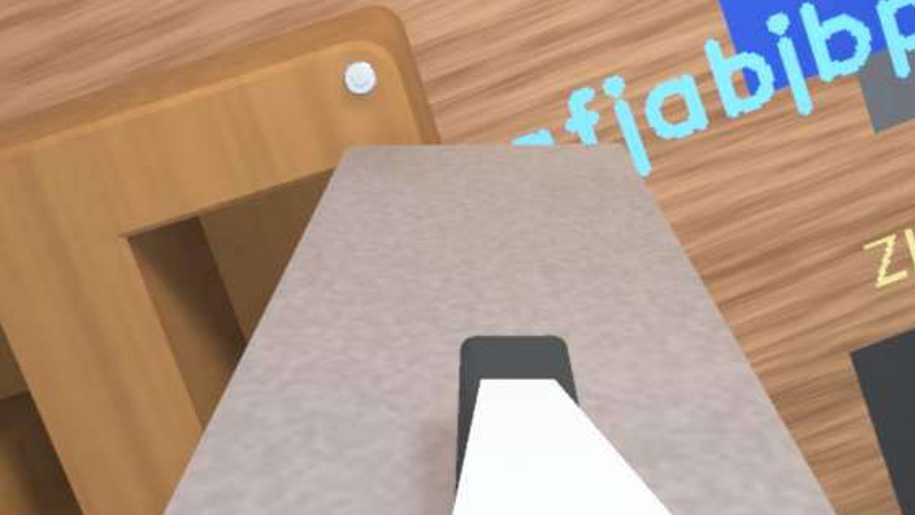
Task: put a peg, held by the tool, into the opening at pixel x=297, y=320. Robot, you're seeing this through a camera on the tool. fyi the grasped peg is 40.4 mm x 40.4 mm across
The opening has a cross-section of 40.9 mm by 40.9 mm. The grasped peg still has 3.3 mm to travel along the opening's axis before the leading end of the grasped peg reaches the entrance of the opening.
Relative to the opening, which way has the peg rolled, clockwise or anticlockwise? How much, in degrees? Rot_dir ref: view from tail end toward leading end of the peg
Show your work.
Across its leading end, its midline runs from (352, 274) to (619, 273)
Matched to the opening, that would run from (358, 310) to (614, 236)
So it's rolled about 17° clockwise
Answer: Clockwise, 17 degrees

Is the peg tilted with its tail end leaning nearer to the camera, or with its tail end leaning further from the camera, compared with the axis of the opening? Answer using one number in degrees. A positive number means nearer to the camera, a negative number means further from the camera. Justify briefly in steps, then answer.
Leading end at (485, 274)
20 mm back along its center line: (487, 333)
If it were straight, that would be at (495, 330)
The difference has a component of 3.1 px further from the camera
At about 7.18 px/mm, that's 3.1 / 7.18 = 0.4 mm
Its tail end leans asin(0.4 / 20) = 1° that way, so its leading end points nearer to the camera
Answer: -1

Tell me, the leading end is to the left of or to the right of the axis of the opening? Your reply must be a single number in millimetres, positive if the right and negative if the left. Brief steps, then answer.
Leading end at (485, 274), opening at (297, 320)
Gap along the axis ≈ 3.3 mm
Pushed straight in, it lands at (484, 266)
Its miss has a component of 181.7 px to the right
Scale that way ≈ 6.48 px/mm
Offset = 181.7 / 6.48 = 28.0 mm
Answer: 28.0

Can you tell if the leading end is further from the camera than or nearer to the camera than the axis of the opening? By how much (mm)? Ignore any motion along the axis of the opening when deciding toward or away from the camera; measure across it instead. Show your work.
Leading end at (485, 274), opening at (297, 320)
Gap along the axis ≈ 3.3 mm
Pushed straight in, it lands at (484, 266)
Its miss has a component of 67.7 px nearer to the camera
Scale that way ≈ 6.12 px/mm
Offset = 67.7 / 6.12 = 11.1 mm
Answer: Nearer, 11.1 mm

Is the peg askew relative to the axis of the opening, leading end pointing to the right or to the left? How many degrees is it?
Right, 3 degrees

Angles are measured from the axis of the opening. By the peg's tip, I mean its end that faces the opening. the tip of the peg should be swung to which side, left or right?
left
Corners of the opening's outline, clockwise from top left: (124, 239), (382, 159), (462, 397), (217, 473)
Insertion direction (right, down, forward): [-0.05, -0.18, 0.98]
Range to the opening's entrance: 15.8 cm
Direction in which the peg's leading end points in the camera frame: [0.01, -0.20, 0.98]
